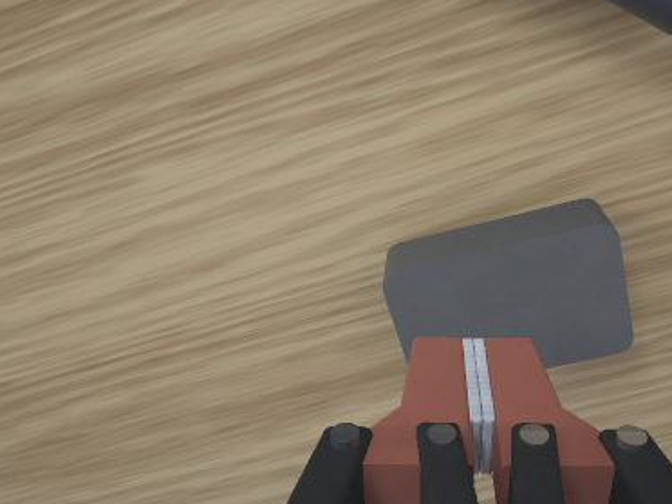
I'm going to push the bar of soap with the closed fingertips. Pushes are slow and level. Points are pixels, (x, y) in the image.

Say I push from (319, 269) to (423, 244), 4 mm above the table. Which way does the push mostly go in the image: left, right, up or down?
right

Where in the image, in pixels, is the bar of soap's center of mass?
(506, 297)

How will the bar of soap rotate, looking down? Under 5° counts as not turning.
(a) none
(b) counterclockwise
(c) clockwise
c
